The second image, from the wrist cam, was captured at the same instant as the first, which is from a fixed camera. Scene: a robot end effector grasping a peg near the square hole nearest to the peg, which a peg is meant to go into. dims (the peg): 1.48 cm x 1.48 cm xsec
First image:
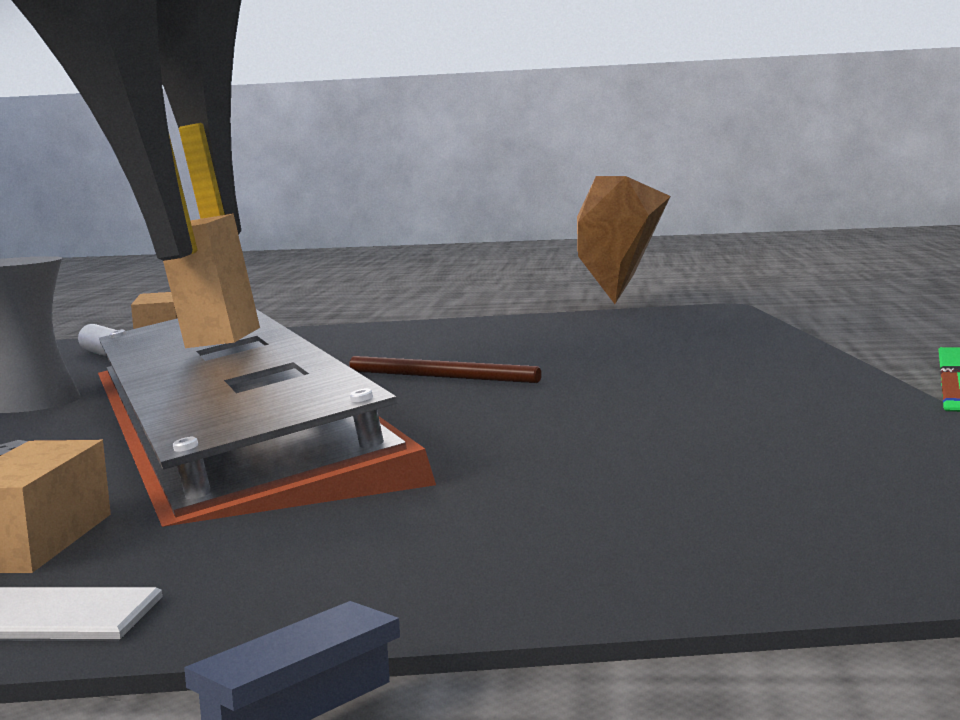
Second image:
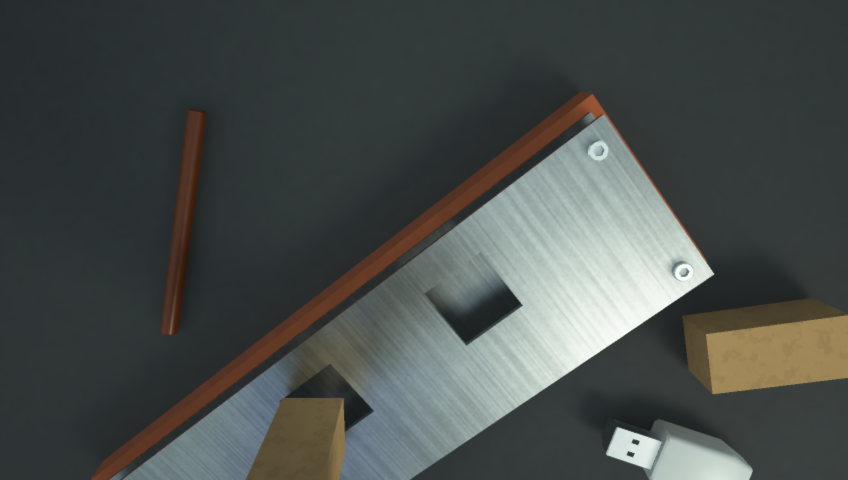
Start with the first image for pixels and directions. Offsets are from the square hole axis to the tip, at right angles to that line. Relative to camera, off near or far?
Far

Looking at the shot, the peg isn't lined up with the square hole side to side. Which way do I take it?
Right

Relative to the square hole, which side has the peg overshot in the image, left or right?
Left
